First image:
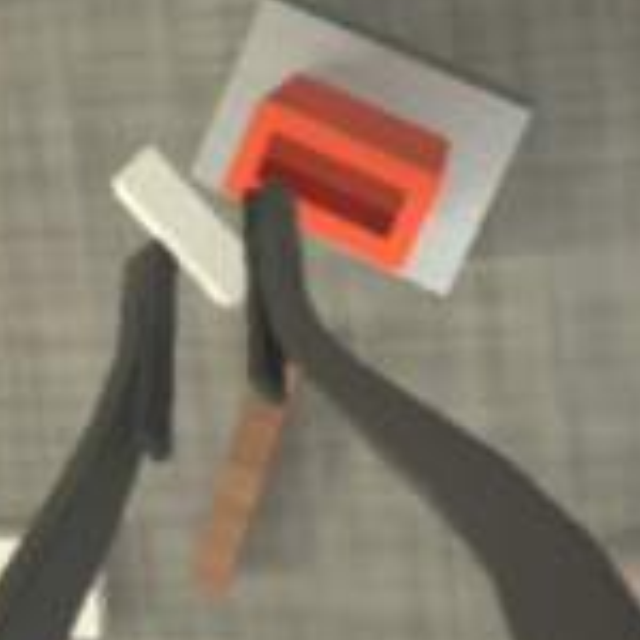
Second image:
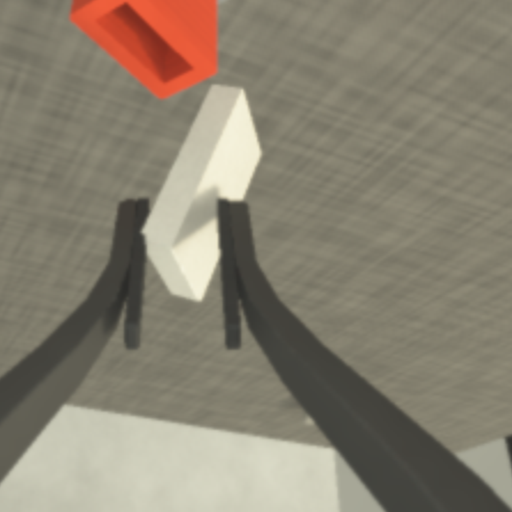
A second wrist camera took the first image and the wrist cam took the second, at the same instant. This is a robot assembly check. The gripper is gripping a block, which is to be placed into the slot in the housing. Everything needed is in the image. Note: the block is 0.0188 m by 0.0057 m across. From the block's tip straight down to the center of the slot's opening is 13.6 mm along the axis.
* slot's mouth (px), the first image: (329, 184)
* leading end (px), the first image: (183, 233)
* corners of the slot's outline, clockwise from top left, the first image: (271, 129), (409, 191), (387, 240), (251, 177)
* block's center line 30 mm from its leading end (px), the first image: (190, 225)
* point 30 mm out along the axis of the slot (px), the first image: (296, 234)
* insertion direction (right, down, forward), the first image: [0.21, -0.11, 0.97]
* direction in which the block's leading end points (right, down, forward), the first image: [-0.05, 0.15, 0.99]
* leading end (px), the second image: (238, 119)
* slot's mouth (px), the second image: (146, 45)
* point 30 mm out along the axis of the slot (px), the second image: (135, 173)
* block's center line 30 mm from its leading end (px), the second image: (176, 260)
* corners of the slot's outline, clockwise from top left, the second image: (94, 20), (125, 1), (194, 68), (164, 84)
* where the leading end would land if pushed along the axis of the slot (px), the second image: (237, 65)
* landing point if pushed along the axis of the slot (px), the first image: (205, 211)

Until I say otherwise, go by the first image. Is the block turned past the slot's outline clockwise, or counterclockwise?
clockwise

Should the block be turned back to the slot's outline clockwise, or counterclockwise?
counterclockwise

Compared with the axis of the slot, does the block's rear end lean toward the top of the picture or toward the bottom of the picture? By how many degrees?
up, 15°

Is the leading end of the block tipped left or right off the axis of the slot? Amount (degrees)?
left, 14°

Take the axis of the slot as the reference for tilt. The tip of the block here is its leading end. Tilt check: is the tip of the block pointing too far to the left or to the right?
left

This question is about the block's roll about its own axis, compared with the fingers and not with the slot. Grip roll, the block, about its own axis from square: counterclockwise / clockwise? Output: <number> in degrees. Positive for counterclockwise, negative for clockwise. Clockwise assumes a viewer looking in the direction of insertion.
16

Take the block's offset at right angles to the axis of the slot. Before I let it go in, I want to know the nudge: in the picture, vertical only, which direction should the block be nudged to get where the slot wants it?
Up

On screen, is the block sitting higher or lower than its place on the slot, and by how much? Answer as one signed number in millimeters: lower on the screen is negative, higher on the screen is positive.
-4.6 mm

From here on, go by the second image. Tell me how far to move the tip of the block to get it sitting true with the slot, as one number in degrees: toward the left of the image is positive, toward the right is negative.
20°

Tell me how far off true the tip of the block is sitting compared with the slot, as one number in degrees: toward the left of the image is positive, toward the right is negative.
-20°
